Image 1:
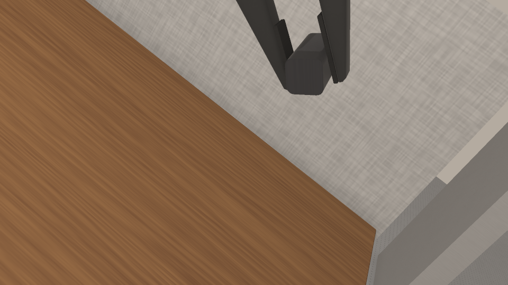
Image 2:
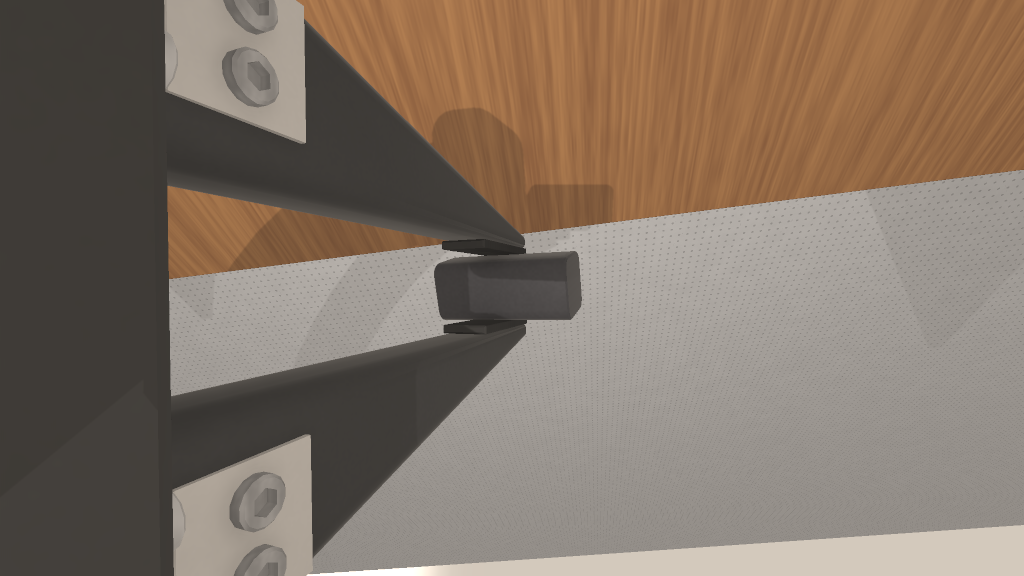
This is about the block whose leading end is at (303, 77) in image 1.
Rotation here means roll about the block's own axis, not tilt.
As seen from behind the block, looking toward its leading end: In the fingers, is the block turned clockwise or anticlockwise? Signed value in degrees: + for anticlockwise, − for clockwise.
13
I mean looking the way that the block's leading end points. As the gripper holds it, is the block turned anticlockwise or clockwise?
anticlockwise
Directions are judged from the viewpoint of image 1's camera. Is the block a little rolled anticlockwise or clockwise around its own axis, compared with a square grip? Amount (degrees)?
clockwise, 13 degrees
